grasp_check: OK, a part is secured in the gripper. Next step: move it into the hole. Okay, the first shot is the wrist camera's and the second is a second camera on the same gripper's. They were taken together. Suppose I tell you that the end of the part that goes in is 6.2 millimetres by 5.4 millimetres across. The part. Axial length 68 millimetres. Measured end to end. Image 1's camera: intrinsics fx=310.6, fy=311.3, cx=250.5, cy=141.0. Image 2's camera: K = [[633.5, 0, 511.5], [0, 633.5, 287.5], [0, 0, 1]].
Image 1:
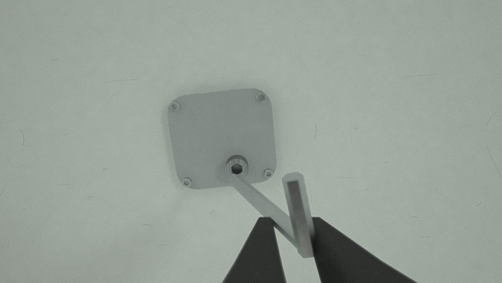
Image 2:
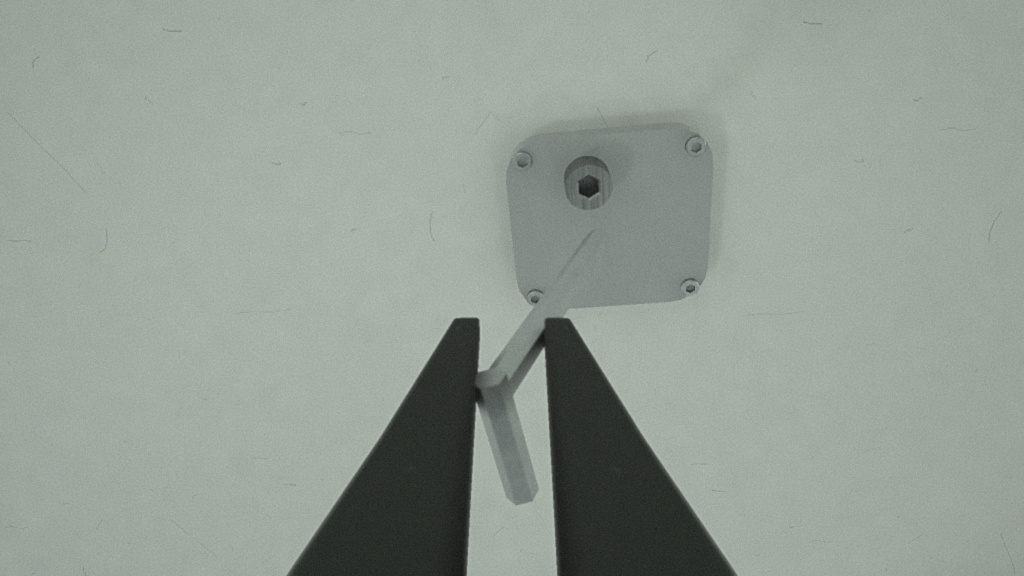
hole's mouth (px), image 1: (236, 169)
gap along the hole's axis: 25.7 mm
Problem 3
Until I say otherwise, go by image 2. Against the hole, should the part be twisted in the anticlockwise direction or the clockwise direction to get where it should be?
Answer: clockwise
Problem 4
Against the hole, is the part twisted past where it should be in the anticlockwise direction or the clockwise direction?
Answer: anticlockwise
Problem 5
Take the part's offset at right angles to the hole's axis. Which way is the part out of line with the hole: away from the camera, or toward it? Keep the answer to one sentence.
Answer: It is out of line away from the camera.
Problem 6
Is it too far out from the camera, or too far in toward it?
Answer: Too far out from the camera, 3.9 mm.
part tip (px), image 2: (599, 238)
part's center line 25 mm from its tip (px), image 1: (254, 197)
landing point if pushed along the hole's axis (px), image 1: (235, 163)
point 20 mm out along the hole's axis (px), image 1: (236, 182)
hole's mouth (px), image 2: (588, 187)
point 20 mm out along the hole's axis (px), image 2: (594, 215)
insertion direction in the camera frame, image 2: [0.03, -0.49, 0.87]
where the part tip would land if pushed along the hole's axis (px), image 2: (591, 200)
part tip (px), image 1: (234, 179)
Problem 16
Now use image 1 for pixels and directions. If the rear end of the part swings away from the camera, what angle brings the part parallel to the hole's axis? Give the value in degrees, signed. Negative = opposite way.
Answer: +2
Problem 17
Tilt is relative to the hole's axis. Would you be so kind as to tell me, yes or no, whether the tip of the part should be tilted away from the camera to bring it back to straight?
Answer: No
